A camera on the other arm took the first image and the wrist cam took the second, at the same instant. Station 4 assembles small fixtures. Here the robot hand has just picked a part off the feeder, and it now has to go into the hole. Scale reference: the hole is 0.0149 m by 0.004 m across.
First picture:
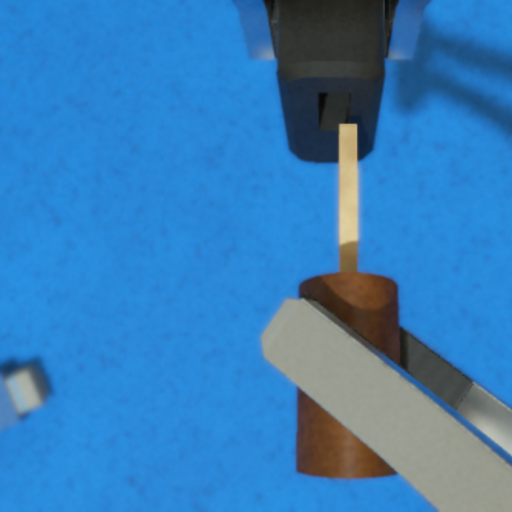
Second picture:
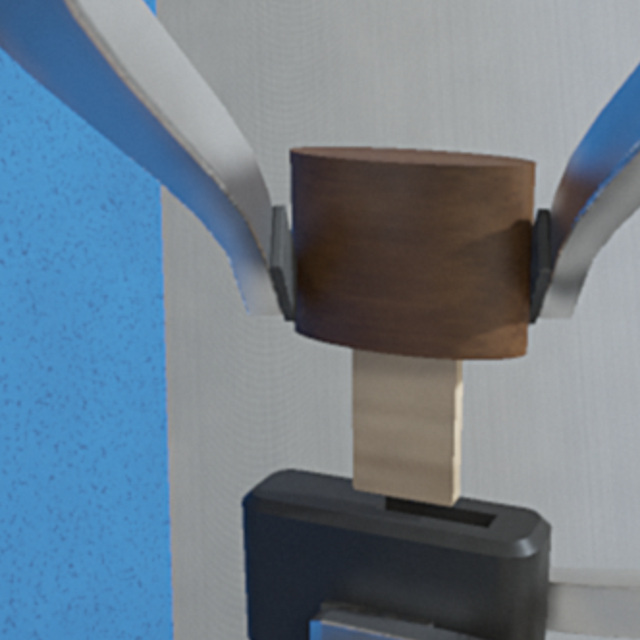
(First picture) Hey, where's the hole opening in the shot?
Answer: (334, 112)
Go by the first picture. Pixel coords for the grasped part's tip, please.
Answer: (347, 138)
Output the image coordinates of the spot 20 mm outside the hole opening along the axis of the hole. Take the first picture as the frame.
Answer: (334, 269)
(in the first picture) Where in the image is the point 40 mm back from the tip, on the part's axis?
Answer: (348, 465)
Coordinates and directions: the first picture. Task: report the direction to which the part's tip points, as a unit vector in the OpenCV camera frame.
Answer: [0.00, -0.96, 0.29]
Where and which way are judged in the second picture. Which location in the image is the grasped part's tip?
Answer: (405, 494)
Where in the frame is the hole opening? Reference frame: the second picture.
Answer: (435, 511)
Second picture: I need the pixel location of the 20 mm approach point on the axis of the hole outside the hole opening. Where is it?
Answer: (438, 355)
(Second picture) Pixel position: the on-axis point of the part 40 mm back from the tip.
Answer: (409, 159)
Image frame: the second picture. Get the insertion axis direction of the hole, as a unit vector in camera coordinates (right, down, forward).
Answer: [-0.01, 0.94, 0.33]
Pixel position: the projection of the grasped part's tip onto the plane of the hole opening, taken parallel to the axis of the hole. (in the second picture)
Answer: (405, 512)
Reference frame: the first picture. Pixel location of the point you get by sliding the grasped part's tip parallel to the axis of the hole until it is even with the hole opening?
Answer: (347, 120)
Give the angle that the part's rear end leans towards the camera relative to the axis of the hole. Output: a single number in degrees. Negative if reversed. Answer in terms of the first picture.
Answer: 0
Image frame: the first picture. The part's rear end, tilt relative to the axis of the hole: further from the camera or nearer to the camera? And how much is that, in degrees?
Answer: 0°
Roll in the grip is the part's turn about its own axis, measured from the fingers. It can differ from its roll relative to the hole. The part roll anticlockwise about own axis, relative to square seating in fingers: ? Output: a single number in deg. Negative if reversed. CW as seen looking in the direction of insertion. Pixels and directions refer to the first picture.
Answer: -21
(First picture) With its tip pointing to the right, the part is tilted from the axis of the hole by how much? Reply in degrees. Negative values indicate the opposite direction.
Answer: 0
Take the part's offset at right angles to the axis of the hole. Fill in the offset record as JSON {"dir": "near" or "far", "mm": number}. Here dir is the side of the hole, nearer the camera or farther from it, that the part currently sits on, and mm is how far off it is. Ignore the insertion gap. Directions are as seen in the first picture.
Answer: {"dir": "far", "mm": 3}
